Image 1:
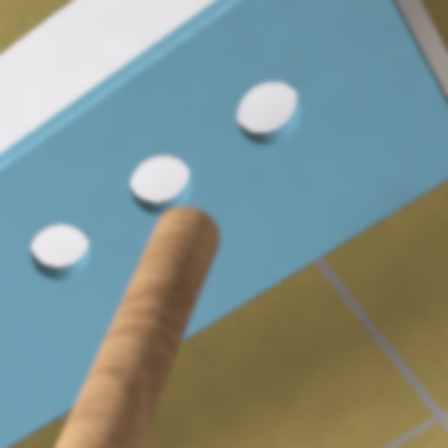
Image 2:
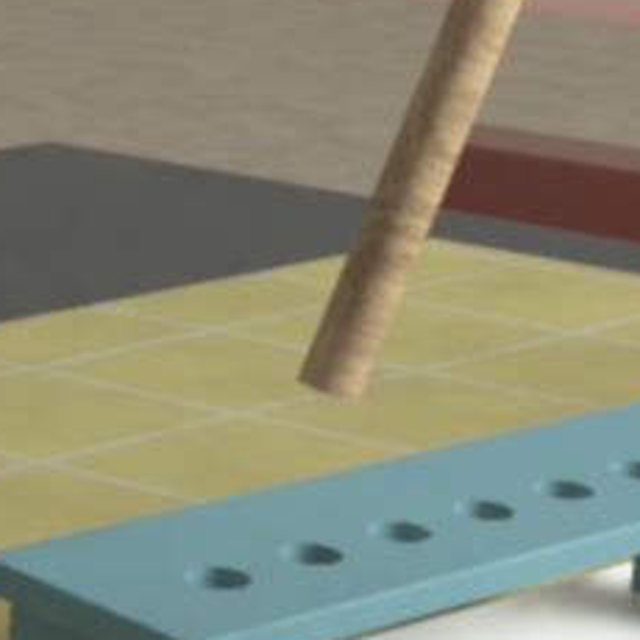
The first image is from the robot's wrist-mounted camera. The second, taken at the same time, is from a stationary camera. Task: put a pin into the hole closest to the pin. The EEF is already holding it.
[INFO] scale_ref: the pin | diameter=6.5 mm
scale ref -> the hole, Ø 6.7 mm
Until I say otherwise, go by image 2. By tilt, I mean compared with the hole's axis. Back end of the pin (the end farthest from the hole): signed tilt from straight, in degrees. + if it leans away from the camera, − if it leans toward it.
10°

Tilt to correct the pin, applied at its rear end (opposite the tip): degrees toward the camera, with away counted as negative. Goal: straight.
10°

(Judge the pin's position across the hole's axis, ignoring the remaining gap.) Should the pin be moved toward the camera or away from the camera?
away from the camera

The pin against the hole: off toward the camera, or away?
toward the camera

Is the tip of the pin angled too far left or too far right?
Too far left

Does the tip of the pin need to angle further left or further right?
Further right

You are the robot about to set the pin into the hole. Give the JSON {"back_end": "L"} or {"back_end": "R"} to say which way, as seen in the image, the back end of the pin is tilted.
{"back_end": "R"}
